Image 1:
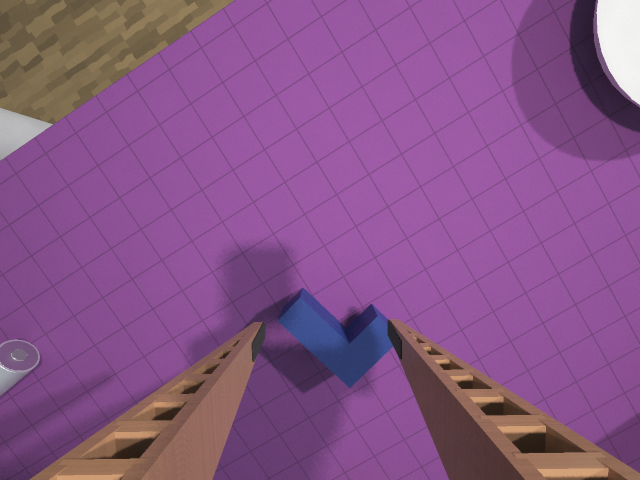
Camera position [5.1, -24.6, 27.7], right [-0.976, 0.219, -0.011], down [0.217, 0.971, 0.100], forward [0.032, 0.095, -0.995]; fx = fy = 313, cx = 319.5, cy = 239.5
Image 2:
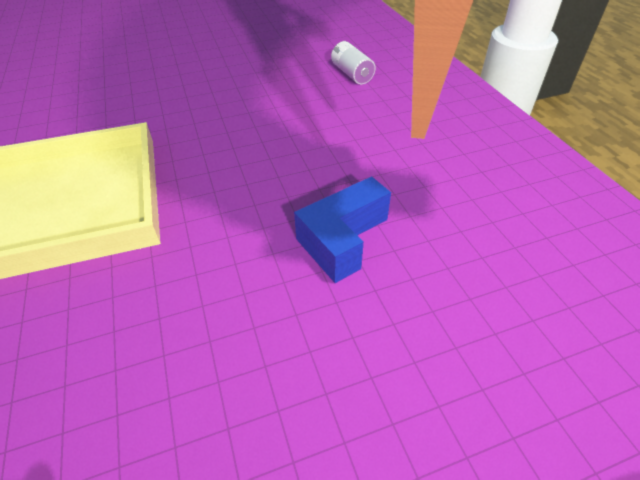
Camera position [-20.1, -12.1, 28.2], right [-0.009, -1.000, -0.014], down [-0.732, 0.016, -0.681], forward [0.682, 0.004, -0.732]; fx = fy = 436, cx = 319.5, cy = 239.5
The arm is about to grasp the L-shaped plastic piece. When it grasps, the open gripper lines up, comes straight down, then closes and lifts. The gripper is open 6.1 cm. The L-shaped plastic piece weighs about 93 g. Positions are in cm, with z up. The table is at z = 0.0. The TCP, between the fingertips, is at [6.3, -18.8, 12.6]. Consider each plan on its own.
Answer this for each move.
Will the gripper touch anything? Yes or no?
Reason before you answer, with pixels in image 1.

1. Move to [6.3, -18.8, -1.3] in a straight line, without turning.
Path of the gripper's tip: [326, 328] to [324, 272]
Height above the table: 12.6 cm to -1.3 cm
After 12.7 cm, a finger hits the table at [358, 269].
Answer: Yes

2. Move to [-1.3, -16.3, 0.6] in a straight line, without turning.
Path of the gripper's tip: [326, 328] to [414, 285]
Height above the table: 12.6 cm to 0.6 cm
Nothing is in the way.
Answer: No

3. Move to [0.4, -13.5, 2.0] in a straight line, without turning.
Path of the gripper's tip: [326, 328] to [405, 325]
Height above the table: 12.6 cm to 2.0 cm
After 11.8 cm, a finger hits the L-shaped plastic piece at [362, 331].
Answer: Yes

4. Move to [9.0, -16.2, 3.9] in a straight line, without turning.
Path of the gripper's tip: [326, 328] to [298, 324]
Height above the table: 12.6 cm to 3.9 cm
Nothing is in the way.
Answer: No

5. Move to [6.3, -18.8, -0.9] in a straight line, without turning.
Path of the gripper's tip: [326, 328] to [324, 272]
Height above the table: 12.6 cm to -0.9 cm
After 12.8 cm, a finger hits the table at [358, 269].
Answer: Yes
